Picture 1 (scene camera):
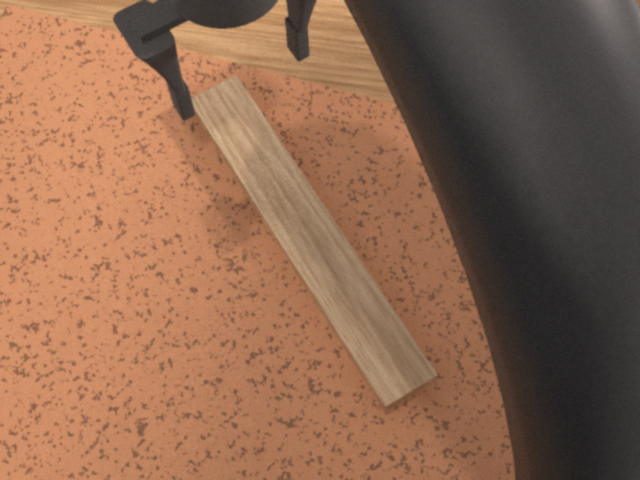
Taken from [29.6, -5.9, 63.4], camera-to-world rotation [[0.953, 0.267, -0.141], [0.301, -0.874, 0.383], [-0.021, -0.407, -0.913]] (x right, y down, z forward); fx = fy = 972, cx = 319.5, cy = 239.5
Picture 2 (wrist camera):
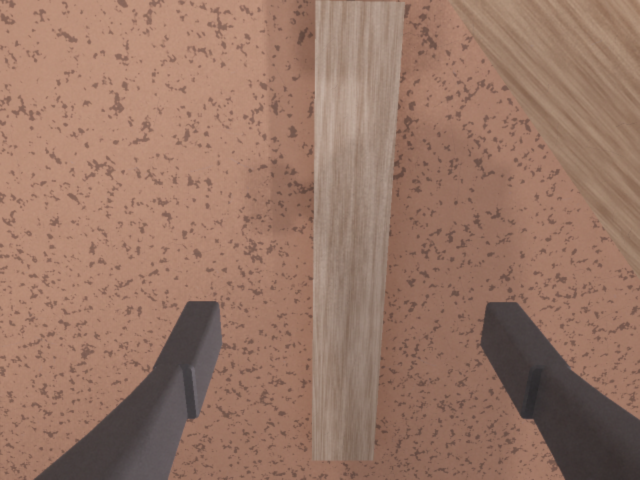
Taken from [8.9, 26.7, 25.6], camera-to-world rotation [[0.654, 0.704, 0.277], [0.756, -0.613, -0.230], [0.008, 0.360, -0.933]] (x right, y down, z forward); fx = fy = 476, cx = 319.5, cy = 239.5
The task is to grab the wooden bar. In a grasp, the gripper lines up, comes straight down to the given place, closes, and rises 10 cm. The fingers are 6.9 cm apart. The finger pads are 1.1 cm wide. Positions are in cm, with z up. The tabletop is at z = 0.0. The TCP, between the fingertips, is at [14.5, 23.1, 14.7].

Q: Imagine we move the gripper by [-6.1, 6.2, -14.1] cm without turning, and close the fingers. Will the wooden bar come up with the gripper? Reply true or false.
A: true

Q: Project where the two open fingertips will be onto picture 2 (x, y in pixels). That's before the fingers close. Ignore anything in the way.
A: [277, 7] and [422, 9]

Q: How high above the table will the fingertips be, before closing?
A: 0.6 cm
